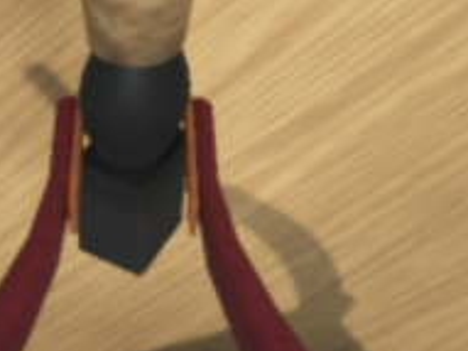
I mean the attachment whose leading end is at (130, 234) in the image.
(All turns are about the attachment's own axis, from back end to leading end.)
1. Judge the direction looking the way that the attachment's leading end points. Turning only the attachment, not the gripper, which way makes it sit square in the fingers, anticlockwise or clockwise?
anticlockwise
